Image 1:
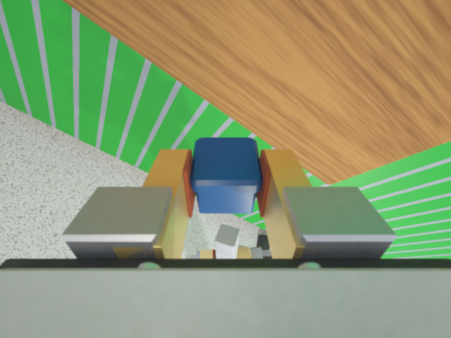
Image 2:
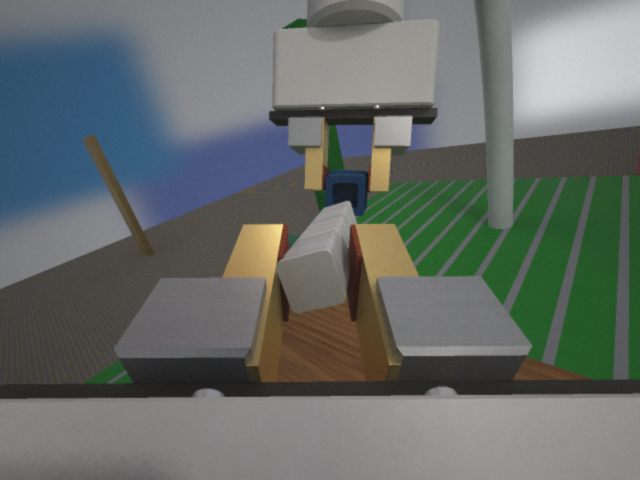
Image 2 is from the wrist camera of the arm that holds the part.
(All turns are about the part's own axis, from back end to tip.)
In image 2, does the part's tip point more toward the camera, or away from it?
away
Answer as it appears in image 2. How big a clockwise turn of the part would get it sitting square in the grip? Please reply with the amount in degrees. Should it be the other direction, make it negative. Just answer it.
18
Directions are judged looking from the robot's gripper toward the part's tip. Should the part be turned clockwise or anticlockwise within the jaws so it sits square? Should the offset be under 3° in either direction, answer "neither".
clockwise
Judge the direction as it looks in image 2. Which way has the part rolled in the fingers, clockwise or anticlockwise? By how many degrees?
anticlockwise, 18°
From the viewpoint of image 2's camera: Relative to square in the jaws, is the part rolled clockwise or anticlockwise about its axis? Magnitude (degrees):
anticlockwise, 18°
